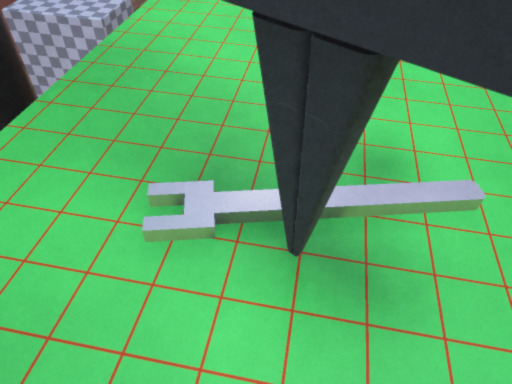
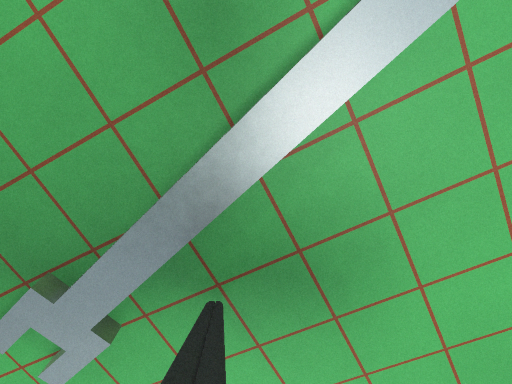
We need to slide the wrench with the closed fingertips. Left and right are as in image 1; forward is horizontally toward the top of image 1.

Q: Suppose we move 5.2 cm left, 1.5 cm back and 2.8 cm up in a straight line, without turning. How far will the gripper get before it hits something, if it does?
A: All the way
